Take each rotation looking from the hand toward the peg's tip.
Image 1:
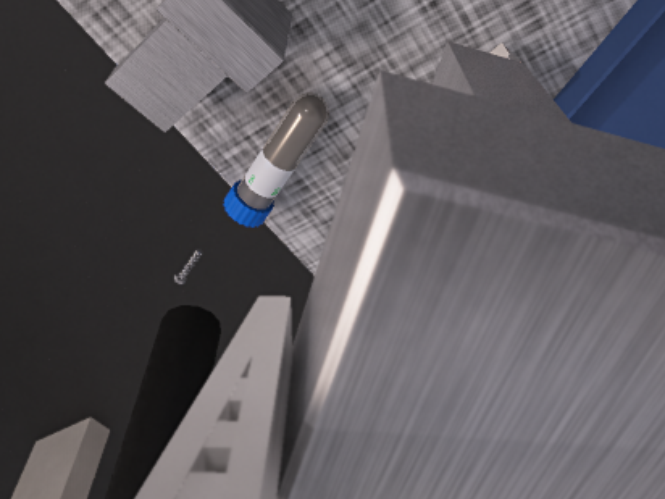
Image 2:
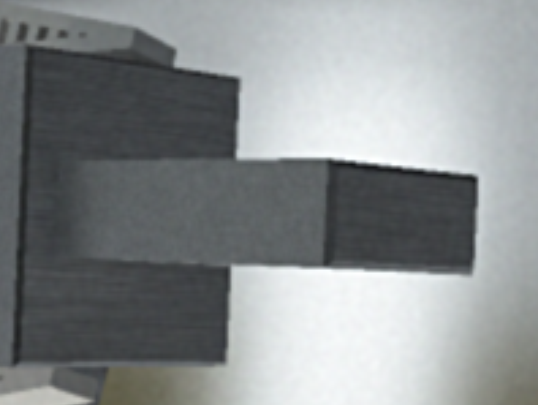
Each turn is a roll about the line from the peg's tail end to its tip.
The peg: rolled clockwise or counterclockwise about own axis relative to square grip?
Clockwise
